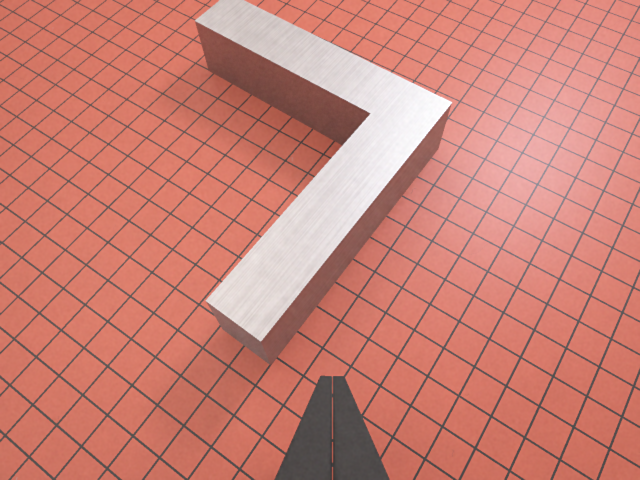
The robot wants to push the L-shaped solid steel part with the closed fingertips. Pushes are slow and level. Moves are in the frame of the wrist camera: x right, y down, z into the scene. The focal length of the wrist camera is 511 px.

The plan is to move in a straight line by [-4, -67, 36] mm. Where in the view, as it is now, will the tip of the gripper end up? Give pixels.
[320, 199]

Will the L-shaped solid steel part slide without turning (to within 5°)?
No.

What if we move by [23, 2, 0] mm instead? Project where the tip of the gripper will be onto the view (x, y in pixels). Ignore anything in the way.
[403, 401]
